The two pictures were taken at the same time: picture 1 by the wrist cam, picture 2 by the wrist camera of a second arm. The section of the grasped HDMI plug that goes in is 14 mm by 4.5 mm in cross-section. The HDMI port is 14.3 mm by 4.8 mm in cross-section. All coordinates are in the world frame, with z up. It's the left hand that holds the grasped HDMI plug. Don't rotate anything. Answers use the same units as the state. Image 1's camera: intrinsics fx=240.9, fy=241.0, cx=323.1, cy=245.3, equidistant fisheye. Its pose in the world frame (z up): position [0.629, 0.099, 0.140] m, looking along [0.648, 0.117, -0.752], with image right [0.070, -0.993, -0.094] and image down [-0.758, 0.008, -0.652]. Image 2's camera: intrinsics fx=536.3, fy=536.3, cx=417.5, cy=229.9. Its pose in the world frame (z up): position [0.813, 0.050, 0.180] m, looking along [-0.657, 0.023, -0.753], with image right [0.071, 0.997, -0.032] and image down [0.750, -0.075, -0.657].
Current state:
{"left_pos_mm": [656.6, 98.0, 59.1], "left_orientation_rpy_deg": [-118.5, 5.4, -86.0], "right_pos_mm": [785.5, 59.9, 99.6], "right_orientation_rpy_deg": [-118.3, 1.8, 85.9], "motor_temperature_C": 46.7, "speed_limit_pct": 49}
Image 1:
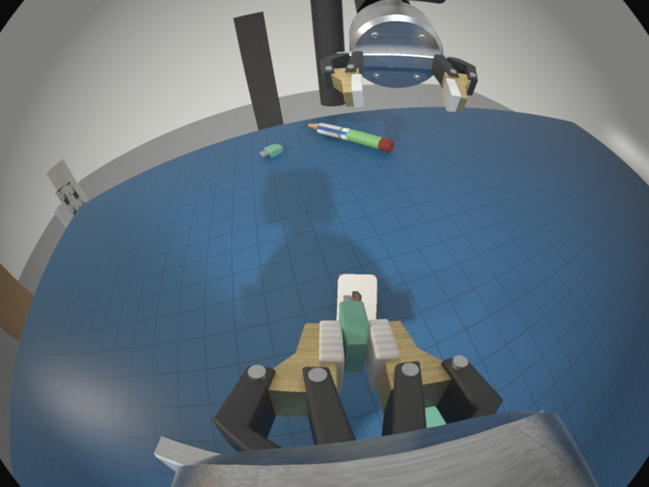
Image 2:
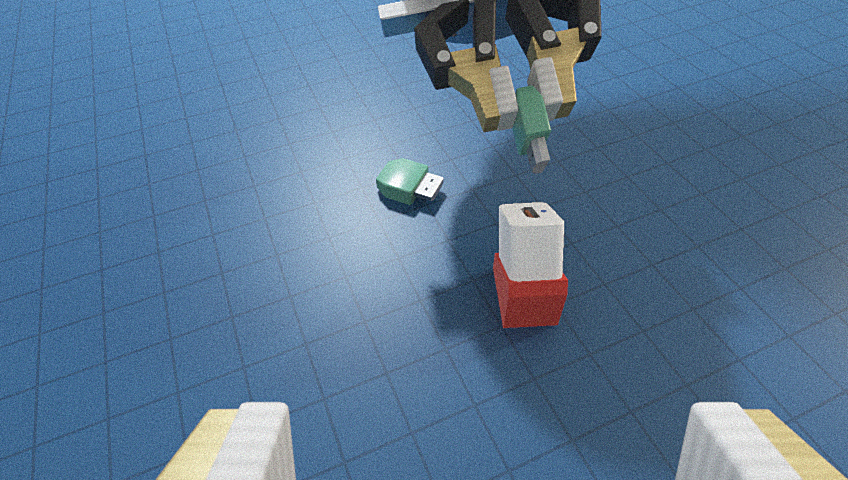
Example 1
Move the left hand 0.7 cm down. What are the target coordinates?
[656.6, 98.0, 52.1]

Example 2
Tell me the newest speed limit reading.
49%
